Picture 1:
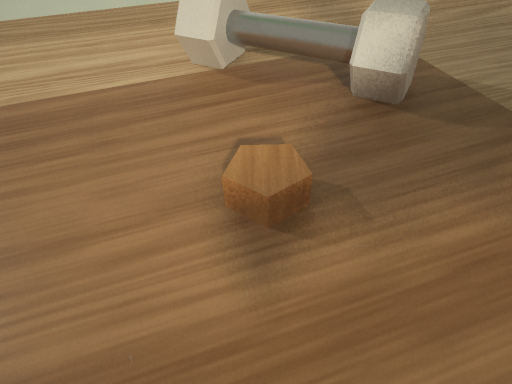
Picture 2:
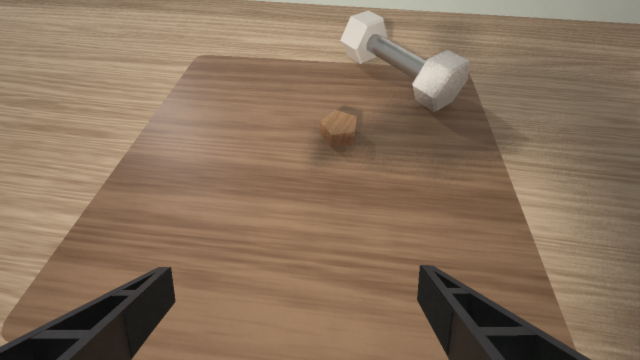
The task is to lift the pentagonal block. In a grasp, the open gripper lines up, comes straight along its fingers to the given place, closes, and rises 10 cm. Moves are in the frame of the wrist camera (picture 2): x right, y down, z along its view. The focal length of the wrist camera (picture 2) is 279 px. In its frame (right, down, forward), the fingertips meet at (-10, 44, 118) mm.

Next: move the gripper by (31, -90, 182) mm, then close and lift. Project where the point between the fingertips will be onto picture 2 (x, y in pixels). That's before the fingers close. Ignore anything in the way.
(339, 137)

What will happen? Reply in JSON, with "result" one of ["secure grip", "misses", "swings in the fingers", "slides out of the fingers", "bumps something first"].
{"result": "secure grip"}

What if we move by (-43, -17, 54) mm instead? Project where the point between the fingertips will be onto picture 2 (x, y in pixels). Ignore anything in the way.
(233, 223)
